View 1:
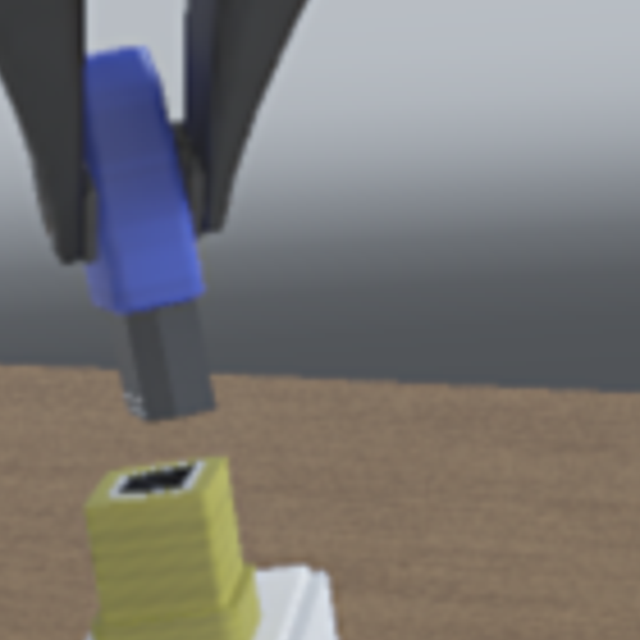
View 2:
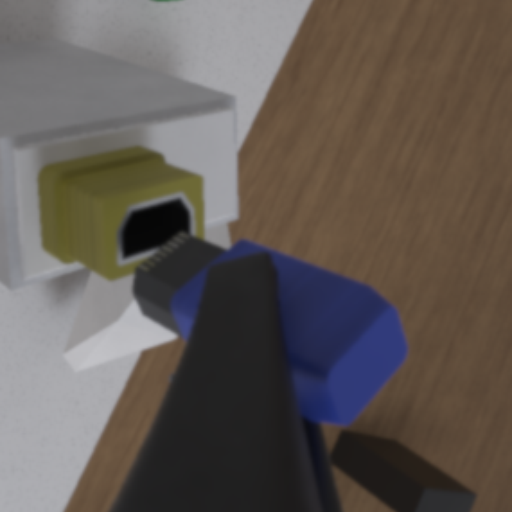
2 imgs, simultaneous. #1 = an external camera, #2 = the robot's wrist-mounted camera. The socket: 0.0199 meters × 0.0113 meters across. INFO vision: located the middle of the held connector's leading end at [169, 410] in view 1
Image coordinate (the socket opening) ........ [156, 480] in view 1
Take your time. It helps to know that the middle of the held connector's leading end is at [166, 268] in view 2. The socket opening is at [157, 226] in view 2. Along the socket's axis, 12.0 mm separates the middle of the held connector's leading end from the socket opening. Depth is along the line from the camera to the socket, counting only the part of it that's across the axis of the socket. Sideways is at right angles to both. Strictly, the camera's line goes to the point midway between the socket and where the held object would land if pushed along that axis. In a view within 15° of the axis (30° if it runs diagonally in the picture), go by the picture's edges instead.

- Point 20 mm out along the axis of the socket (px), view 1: [136, 359]
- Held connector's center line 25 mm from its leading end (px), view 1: [139, 257]
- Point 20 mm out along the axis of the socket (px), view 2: [210, 250]
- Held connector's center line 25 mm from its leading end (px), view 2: [240, 303]
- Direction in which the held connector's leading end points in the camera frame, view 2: [-0.66, -0.10, 0.74]
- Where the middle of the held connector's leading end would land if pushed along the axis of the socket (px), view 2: [136, 252]
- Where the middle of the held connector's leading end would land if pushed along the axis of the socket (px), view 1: [181, 484]
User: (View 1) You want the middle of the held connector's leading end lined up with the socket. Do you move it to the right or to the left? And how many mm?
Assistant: 3.9 mm left
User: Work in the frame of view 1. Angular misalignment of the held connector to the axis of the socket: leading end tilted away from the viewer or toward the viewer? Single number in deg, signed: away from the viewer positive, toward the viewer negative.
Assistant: 0
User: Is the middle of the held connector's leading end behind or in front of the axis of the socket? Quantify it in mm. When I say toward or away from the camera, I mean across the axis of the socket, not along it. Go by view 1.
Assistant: 6.5 mm in front
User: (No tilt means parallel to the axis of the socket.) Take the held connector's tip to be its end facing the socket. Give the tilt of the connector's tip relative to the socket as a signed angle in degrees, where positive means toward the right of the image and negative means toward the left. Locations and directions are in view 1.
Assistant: +2°
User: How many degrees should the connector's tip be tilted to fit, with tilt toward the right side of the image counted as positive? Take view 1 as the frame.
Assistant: -2°
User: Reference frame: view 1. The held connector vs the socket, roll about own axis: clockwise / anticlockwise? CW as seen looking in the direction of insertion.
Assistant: Anticlockwise
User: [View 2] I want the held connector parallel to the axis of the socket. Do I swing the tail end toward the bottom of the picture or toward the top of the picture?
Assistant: Down
